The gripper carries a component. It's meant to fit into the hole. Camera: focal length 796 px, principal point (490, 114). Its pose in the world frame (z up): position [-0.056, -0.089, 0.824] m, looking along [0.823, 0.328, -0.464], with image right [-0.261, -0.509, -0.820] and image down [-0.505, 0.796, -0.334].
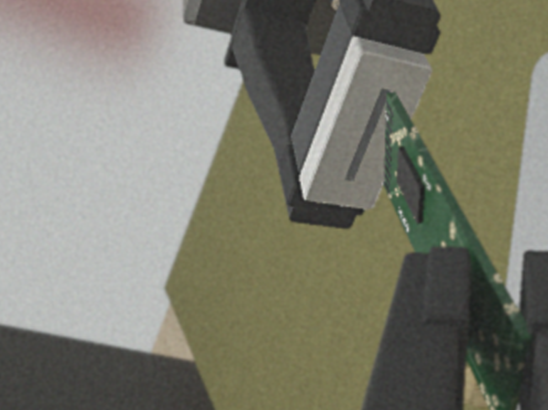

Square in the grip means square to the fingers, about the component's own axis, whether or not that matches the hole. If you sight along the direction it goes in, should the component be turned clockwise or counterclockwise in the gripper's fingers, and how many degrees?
Counterclockwise, 3.2 degrees
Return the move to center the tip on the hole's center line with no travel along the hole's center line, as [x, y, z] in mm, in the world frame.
[0.1, 6.0, -0.9]
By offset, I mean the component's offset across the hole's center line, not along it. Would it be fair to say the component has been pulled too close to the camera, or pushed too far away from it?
pulled
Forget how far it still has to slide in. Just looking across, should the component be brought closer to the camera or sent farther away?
farther away
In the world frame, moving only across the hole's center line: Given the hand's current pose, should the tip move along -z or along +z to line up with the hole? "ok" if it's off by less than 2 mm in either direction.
ok
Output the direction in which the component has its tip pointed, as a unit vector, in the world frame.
[0.98, -0.02, 0.19]
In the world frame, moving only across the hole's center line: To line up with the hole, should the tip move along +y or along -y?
+y
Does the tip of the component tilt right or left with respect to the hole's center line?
Left
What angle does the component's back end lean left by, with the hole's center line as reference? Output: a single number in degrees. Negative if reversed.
-4.3
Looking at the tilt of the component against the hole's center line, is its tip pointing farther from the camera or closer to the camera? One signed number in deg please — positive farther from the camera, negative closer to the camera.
-5.8
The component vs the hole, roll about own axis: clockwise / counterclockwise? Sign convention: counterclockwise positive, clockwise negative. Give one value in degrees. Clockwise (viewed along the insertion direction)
20.1
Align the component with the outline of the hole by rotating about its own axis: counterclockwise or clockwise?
Clockwise
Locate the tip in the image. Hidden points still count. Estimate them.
(388, 140)
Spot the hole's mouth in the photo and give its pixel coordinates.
(367, 136)
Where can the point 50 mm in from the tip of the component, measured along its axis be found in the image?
(502, 361)
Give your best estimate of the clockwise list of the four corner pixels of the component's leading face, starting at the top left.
(386, 92), (395, 90), (391, 183), (383, 185)
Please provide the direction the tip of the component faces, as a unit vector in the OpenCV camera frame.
[-0.40, -0.57, 0.71]
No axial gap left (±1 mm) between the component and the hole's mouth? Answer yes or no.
No
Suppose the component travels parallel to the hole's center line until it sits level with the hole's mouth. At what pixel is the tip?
(377, 110)
